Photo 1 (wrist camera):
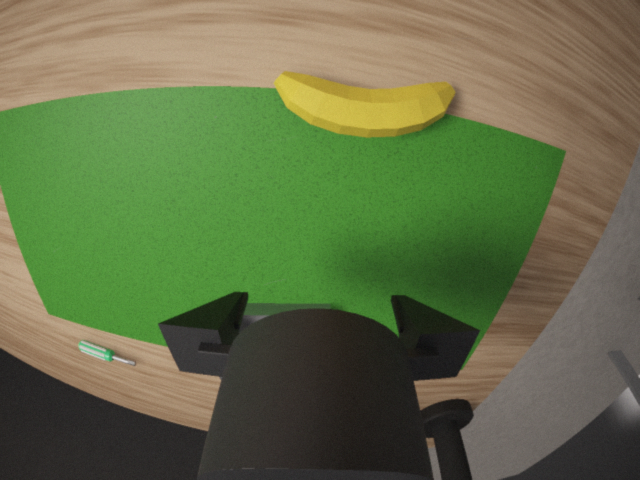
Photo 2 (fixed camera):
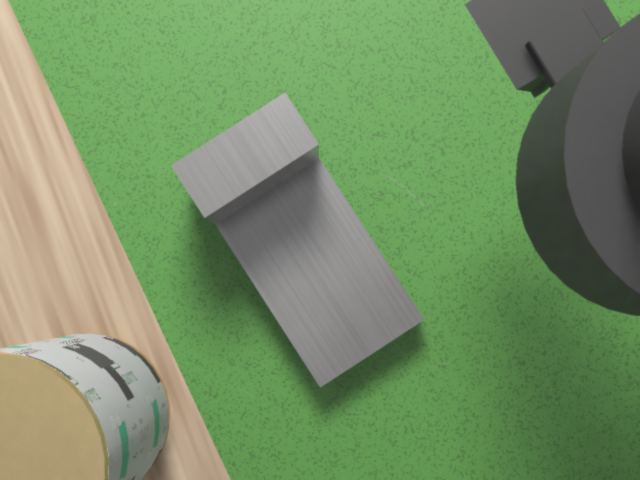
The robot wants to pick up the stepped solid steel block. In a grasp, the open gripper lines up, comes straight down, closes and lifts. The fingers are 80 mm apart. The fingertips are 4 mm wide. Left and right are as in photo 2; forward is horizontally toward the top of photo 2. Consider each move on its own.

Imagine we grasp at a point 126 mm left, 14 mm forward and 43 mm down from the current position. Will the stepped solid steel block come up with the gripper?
Yes.

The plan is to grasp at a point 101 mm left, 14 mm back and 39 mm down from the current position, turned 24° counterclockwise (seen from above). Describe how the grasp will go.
A finger hits the stepped solid steel block on the way in.

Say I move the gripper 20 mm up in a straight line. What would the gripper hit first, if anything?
Nothing

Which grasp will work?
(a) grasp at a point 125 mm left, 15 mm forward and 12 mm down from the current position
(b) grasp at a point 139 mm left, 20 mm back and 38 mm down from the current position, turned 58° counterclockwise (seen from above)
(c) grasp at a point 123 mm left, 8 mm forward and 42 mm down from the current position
(c)

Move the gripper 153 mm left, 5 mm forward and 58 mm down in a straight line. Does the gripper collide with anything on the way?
Yes

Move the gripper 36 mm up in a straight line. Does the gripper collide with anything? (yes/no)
no
